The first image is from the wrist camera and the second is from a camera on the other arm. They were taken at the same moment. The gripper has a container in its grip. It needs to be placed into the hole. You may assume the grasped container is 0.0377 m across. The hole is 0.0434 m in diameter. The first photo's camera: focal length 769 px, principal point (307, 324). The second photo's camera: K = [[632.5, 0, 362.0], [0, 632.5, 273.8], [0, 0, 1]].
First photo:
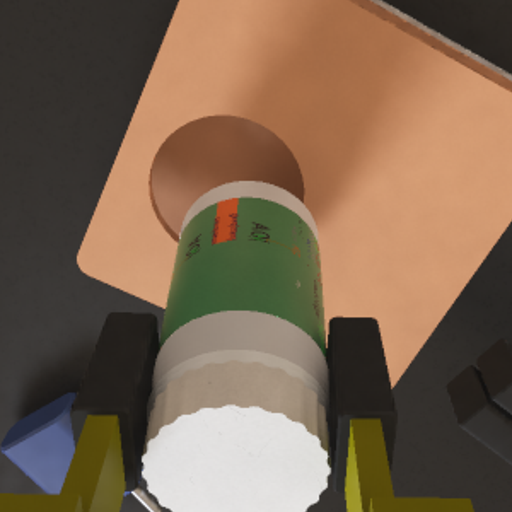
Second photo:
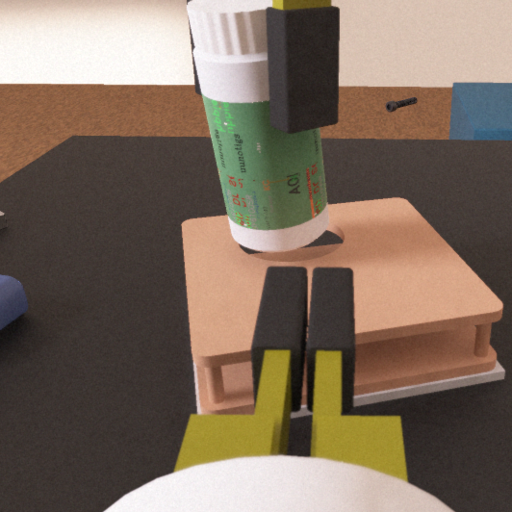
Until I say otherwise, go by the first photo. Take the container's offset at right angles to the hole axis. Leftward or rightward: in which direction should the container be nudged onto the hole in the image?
Leftward

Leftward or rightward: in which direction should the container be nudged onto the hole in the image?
Leftward

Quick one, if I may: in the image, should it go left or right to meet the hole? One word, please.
left

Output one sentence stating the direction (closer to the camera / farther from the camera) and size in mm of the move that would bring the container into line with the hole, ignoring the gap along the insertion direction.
Move it 8 mm closer to the camera.

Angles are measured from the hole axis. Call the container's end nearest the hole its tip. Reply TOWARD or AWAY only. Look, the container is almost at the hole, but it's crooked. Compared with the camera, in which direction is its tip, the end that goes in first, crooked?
TOWARD

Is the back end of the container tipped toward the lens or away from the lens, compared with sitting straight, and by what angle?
Away from the lens, 7°

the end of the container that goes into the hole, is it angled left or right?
left

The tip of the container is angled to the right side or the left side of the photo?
It is angled to the left side.

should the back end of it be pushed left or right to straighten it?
left
